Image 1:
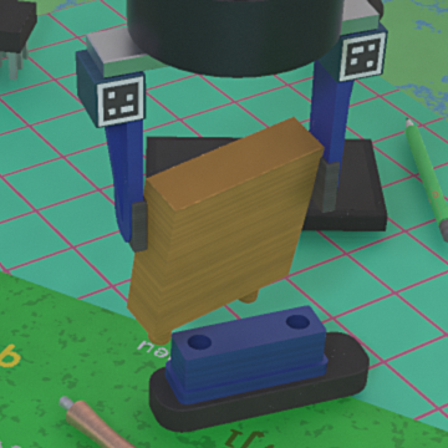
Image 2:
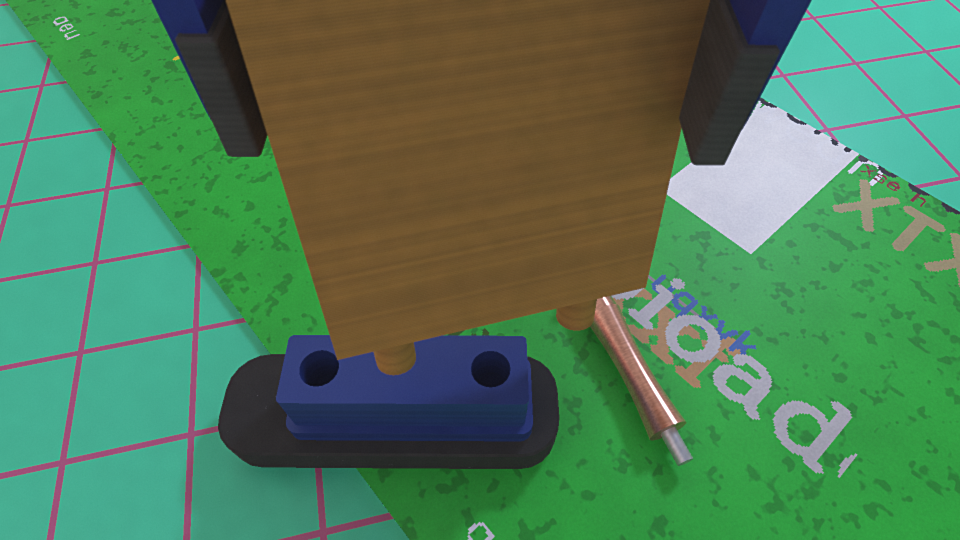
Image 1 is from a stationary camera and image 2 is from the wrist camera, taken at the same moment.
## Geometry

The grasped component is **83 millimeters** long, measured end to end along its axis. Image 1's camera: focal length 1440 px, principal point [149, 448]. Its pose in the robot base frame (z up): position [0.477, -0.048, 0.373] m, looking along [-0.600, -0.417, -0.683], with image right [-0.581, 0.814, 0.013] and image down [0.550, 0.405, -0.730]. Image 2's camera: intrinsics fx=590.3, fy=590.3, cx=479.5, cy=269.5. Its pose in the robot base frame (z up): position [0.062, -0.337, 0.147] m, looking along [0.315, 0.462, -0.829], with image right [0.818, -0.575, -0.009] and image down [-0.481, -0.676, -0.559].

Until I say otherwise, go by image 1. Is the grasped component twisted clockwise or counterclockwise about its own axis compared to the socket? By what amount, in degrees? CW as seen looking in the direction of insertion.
17 degrees counterclockwise

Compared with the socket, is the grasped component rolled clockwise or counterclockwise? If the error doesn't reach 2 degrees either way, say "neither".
Counterclockwise

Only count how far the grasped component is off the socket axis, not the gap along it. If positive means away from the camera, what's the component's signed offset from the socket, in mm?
-9.2 mm

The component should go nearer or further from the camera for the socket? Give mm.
Further, 9.2 mm.

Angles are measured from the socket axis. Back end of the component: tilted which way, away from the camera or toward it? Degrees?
Toward the camera, 12°

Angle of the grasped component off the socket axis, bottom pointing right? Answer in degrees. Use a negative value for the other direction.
-6

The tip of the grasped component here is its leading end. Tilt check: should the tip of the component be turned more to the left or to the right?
right

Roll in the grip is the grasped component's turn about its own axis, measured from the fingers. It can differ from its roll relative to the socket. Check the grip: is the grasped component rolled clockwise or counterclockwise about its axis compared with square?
Counterclockwise
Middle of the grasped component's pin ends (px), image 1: [203, 316]
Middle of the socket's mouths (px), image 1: [249, 332]
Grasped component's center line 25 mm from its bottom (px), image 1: [212, 273]
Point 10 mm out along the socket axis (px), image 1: [250, 312]
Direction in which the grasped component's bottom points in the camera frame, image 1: [-0.11, 0.57, 0.82]
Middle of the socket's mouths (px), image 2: [404, 368]
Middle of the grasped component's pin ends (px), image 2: [488, 338]
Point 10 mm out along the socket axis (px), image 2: [399, 350]
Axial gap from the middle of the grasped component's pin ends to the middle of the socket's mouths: 13.7 mm
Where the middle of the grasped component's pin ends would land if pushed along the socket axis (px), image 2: [488, 364]
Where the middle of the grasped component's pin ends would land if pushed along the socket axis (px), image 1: [202, 343]

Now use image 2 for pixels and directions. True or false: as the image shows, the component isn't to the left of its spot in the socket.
True

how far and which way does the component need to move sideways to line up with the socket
20.6 mm left
